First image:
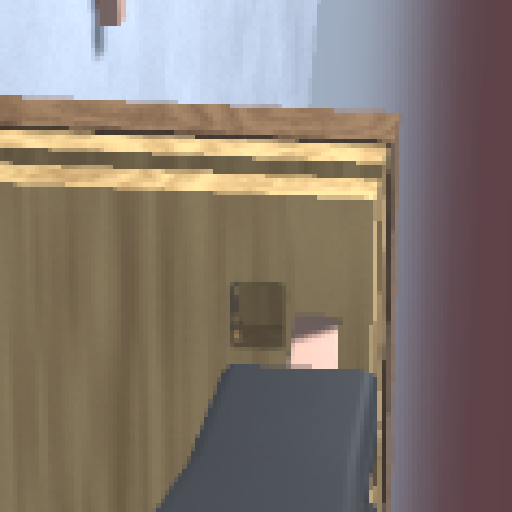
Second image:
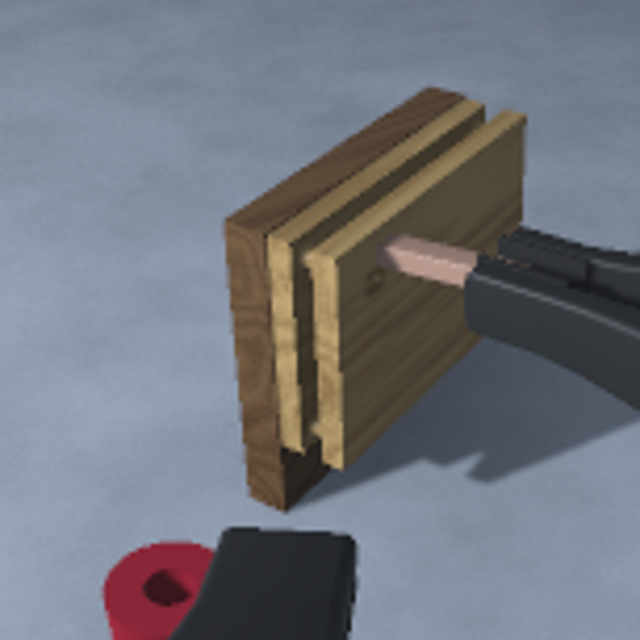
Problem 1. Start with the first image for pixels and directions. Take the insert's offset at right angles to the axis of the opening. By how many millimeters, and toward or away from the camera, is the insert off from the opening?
1 mm away from the camera.

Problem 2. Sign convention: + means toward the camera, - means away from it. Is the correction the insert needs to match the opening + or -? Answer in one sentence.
The correction is +.

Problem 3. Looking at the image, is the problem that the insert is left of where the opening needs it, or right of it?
It's right of it.
